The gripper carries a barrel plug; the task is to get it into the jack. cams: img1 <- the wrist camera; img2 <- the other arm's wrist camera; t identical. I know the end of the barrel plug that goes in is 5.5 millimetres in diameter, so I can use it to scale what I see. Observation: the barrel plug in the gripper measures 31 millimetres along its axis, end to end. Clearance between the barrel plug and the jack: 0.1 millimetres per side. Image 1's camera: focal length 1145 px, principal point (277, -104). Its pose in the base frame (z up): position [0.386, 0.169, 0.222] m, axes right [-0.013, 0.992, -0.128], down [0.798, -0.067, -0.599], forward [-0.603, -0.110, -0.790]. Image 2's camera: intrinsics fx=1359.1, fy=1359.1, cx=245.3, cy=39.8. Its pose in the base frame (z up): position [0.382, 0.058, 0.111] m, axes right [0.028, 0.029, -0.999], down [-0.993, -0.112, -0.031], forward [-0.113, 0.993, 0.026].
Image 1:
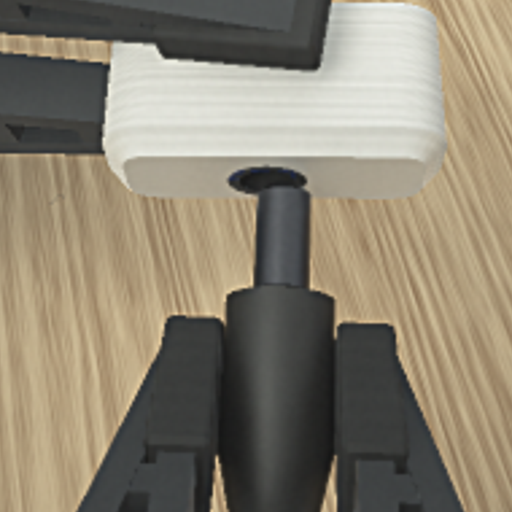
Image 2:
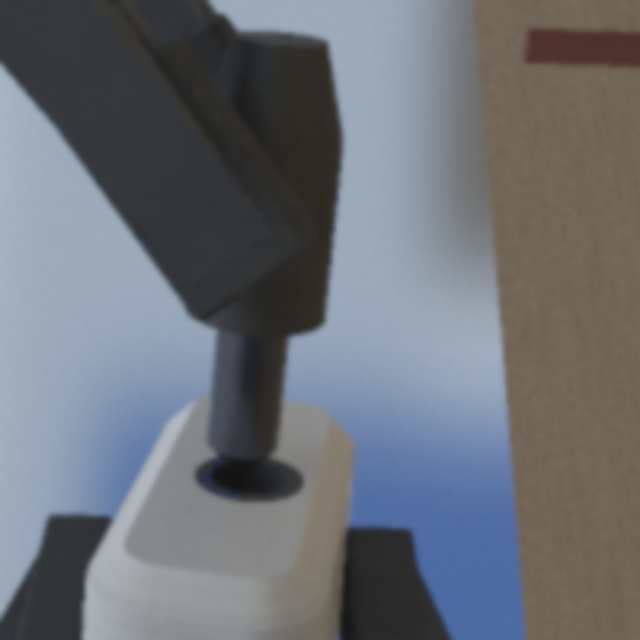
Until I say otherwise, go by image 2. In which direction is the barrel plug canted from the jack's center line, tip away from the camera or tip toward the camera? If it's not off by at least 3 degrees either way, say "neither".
neither

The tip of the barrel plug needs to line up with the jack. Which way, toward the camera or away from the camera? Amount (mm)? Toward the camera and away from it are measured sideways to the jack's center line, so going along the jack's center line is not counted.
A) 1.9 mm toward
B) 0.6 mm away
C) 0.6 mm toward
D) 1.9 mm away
A

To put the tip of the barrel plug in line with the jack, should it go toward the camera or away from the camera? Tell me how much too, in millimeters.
1.9 mm toward

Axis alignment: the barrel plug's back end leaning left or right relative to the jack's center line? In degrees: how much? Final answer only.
2 degrees right
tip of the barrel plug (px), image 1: (284, 188)
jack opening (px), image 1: (267, 181)
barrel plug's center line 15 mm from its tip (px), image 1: (279, 344)
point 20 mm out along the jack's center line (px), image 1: (264, 390)
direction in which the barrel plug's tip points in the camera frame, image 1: [0.04, -0.84, 0.55]
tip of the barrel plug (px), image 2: (241, 452)
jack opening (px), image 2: (249, 477)
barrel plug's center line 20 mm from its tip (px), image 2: (266, 192)
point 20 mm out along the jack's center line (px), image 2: (267, 210)
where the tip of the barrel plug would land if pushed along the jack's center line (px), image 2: (240, 466)
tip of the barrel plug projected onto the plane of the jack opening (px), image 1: (284, 178)

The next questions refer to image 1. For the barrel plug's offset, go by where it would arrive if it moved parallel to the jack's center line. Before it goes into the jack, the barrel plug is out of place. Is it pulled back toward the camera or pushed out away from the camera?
Pulled back
